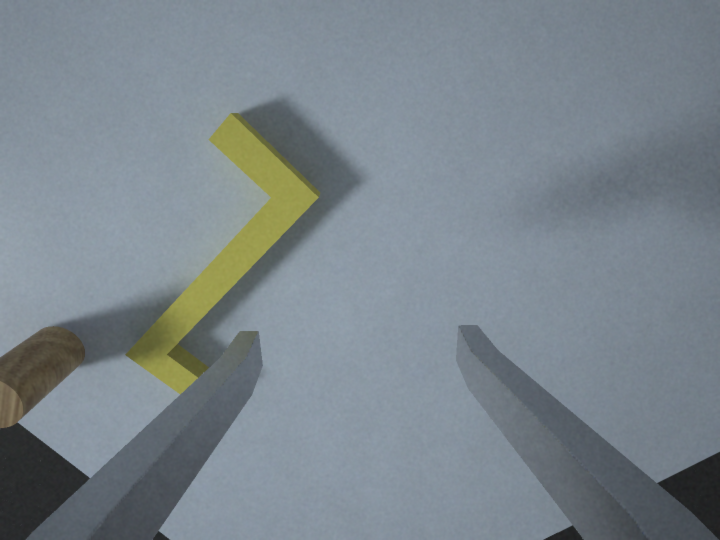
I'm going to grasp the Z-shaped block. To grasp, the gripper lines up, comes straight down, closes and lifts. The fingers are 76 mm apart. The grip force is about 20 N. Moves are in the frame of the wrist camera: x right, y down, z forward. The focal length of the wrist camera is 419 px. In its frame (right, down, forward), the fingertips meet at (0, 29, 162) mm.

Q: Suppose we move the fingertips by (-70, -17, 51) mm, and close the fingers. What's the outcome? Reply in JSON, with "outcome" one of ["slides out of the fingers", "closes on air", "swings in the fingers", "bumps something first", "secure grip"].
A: {"outcome": "closes on air"}

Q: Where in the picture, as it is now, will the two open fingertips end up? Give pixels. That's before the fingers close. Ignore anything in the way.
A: (146, 297) and (296, 293)

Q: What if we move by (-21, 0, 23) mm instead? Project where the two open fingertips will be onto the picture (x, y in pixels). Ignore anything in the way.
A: (226, 338) and (398, 334)

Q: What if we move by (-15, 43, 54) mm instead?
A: (257, 412) and (404, 408)

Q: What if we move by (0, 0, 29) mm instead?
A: (276, 336) and (442, 332)

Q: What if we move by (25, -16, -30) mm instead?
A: (317, 315) and (558, 308)

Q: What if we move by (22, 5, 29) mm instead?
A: (324, 347) and (490, 342)

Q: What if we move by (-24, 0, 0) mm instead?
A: (197, 348) and (393, 343)

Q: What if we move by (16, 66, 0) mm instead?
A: (302, 518) and (498, 513)

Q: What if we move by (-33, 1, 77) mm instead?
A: (235, 324) and (368, 320)
